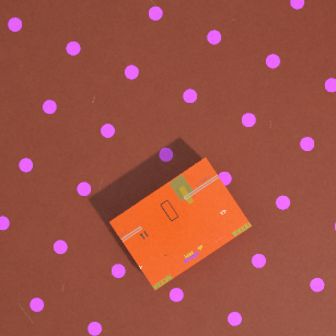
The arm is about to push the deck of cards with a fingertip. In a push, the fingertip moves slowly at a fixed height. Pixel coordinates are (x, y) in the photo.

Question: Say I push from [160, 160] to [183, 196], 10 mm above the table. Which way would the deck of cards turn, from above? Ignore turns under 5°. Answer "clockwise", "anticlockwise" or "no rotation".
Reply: clockwise
